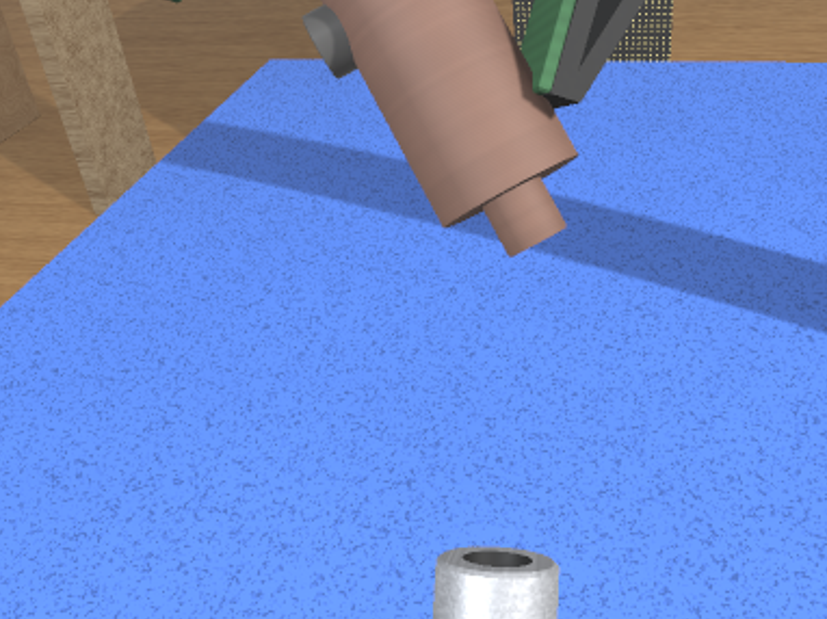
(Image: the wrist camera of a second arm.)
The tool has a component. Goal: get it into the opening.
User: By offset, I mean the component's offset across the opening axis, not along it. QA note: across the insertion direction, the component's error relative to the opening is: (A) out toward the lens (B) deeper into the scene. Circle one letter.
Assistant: A
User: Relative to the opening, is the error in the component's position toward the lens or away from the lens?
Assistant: Toward the lens
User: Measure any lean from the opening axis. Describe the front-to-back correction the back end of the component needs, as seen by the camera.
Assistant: Leaning away from the camera
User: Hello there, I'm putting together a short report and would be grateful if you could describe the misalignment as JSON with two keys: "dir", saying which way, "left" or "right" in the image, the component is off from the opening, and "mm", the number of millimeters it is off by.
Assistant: {"dir": "right", "mm": 3}
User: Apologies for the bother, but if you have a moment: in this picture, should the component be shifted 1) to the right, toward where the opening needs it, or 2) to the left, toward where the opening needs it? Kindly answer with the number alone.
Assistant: 2
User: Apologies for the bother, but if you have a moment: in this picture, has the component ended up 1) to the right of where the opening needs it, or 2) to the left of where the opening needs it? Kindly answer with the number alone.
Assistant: 1
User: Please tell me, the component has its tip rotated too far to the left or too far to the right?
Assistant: Too far to the right.
